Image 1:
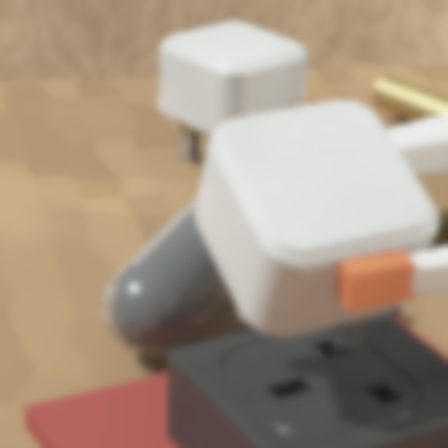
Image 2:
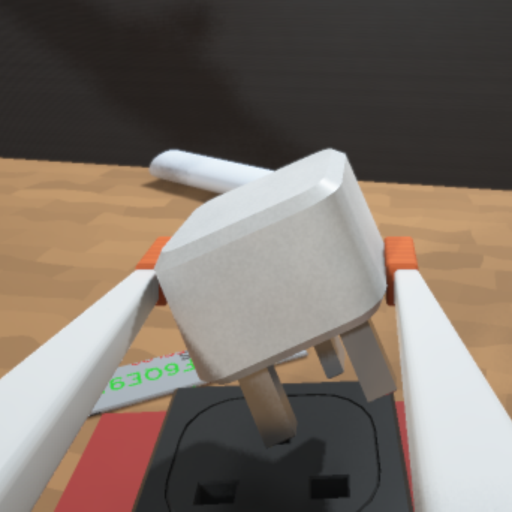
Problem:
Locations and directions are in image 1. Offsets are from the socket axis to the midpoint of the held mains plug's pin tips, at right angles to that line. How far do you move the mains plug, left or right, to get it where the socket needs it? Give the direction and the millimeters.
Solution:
8 mm right
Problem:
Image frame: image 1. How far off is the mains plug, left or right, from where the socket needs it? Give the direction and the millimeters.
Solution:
8 mm left
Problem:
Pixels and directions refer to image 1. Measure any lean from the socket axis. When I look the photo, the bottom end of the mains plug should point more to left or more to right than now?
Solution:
right
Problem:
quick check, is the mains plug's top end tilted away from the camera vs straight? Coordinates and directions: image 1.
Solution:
no
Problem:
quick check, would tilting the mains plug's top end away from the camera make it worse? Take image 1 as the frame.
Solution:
no
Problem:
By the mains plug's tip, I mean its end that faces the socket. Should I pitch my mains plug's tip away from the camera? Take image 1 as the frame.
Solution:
No.
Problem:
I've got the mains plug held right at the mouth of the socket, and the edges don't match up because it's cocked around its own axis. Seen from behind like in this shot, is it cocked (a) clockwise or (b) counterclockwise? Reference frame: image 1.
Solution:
a
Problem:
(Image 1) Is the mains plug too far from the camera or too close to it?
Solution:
Too far from the camera, by 10 mm.
